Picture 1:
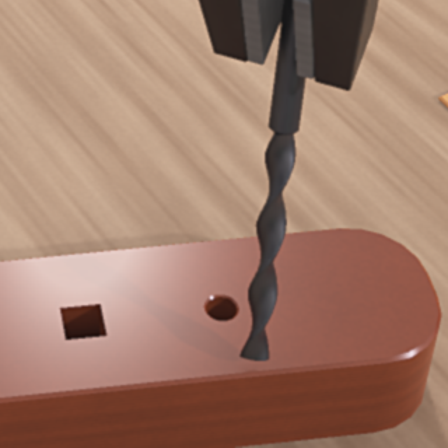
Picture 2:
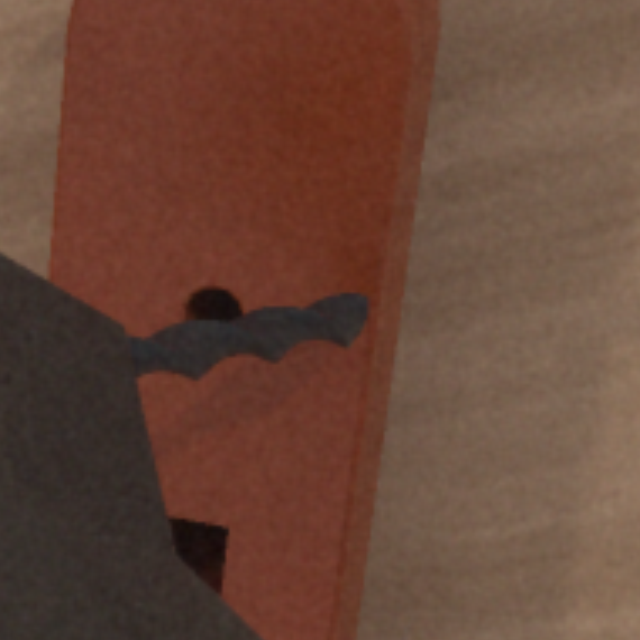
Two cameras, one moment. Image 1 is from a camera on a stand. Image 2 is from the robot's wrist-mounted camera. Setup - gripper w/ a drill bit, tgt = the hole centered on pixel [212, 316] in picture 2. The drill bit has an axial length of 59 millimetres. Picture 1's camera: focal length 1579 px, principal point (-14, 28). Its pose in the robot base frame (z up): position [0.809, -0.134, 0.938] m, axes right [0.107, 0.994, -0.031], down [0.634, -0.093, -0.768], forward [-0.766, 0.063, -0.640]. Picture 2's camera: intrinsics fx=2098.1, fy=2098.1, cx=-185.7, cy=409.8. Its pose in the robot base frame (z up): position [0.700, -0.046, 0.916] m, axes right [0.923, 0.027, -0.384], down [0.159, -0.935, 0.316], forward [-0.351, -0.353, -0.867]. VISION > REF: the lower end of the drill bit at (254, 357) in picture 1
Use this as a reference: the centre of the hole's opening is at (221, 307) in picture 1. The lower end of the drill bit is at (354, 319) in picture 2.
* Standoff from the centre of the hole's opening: 0.2 cm
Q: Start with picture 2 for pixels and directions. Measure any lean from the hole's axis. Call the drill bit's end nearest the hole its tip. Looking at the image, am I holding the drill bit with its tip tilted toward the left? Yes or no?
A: No
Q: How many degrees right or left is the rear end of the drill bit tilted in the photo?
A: 20° left.
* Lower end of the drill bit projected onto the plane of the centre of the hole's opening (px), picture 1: (253, 366)
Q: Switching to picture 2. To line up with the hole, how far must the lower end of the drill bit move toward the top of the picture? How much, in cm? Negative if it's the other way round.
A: -0.2
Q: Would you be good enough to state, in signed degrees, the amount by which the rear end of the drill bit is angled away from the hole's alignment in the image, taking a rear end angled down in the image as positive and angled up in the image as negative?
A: -8°
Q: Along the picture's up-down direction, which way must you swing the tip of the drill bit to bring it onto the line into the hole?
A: Upward
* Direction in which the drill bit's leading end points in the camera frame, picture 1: [-0.06, 0.94, 0.33]
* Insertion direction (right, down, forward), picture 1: [0.03, 0.77, 0.64]
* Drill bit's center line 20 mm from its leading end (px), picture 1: (272, 219)
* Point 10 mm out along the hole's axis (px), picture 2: (180, 357)
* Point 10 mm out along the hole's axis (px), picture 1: (226, 258)
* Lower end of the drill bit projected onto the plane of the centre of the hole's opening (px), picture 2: (358, 311)
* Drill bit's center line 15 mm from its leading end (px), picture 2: (243, 340)
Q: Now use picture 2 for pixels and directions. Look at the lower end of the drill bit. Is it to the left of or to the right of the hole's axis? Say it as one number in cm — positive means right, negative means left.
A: 1.0
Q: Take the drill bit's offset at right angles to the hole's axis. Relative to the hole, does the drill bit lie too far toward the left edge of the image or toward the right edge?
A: It lies too far toward the right edge.
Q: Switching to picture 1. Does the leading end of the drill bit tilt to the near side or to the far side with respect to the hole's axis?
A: Near side
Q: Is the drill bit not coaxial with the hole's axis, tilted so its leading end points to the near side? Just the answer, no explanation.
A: Yes
